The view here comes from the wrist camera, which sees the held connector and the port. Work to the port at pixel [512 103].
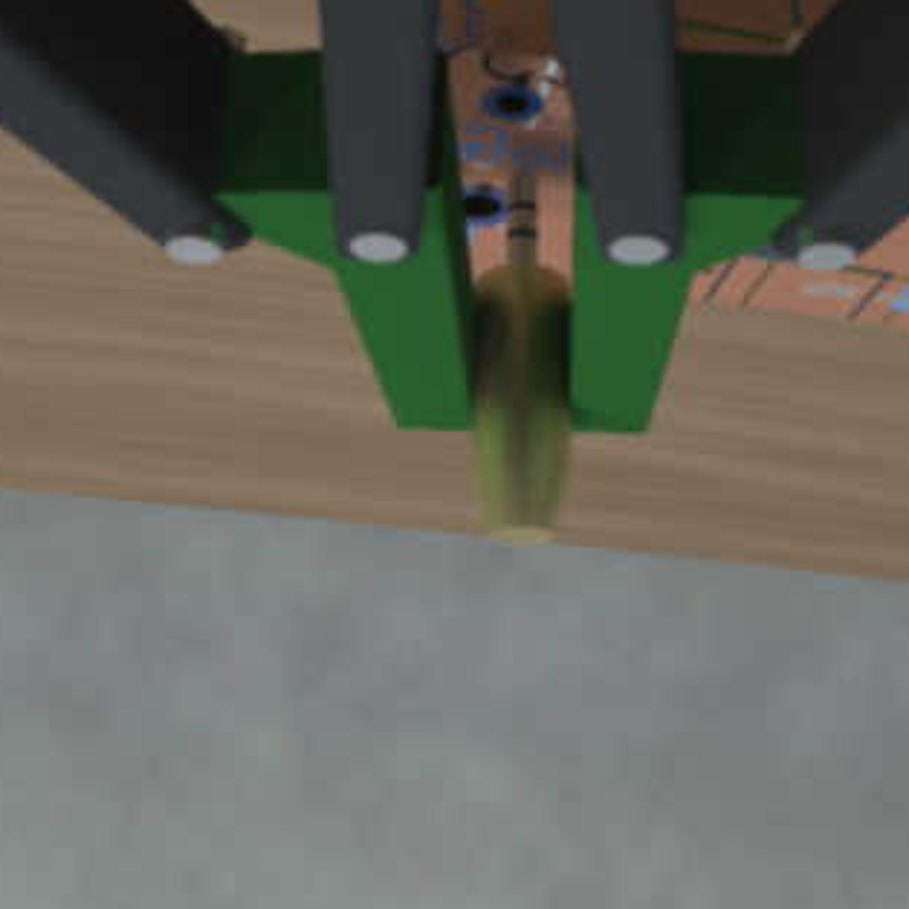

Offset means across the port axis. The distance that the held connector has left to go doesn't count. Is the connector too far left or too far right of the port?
right
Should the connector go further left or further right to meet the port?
left
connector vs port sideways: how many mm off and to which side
1 mm, right
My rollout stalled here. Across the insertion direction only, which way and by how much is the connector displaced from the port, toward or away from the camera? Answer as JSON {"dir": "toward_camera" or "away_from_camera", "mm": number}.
{"dir": "away_from_camera", "mm": 10}
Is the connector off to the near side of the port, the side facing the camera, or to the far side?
far
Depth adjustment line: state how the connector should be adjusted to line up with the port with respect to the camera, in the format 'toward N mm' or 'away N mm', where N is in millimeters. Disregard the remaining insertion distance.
toward 10 mm
